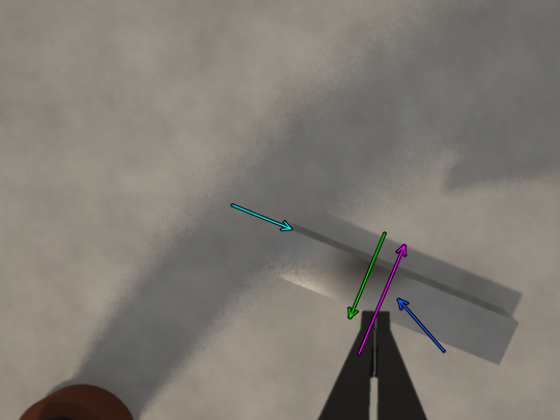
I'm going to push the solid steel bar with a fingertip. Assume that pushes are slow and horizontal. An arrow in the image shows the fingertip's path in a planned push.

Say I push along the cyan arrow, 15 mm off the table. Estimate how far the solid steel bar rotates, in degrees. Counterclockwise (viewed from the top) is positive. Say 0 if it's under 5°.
0
